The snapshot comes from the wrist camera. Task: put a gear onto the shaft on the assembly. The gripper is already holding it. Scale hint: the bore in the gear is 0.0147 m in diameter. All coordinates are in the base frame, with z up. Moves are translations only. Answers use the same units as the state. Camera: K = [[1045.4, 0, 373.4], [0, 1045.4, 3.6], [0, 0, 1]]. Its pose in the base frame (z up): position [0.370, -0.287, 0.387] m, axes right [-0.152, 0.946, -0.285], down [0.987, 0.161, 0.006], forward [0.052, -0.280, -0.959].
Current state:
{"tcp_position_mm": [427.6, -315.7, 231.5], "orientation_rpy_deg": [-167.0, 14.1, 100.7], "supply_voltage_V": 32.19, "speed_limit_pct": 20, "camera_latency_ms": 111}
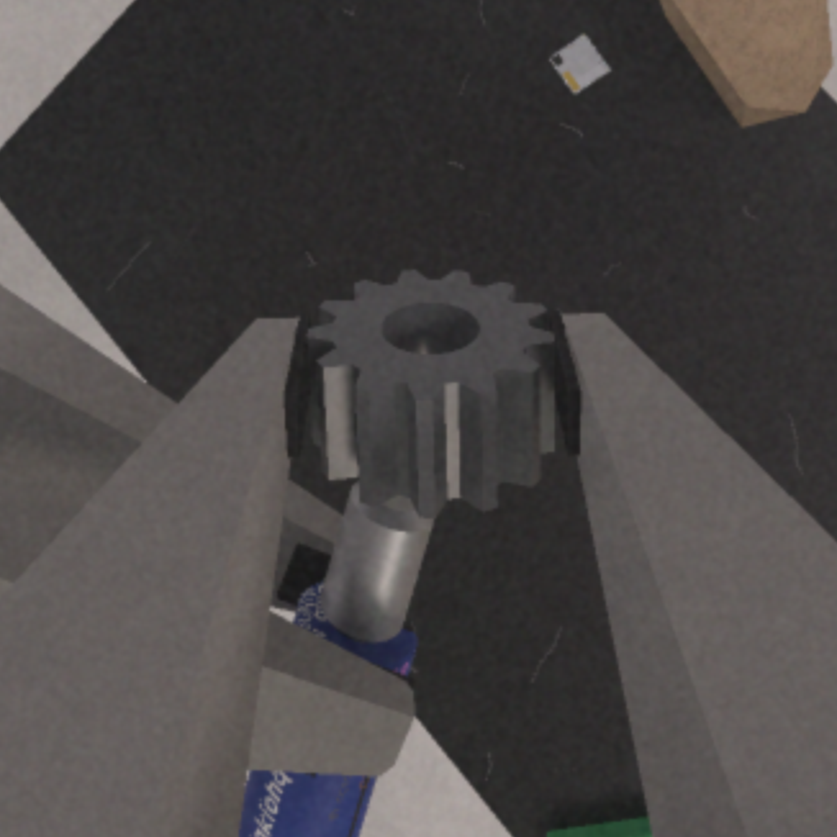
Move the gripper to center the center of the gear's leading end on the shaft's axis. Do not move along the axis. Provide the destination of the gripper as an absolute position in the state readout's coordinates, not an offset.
[427.1, -318.9, 228.5]
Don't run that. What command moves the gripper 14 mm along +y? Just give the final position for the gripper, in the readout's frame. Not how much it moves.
[427.6, -301.7, 231.5]
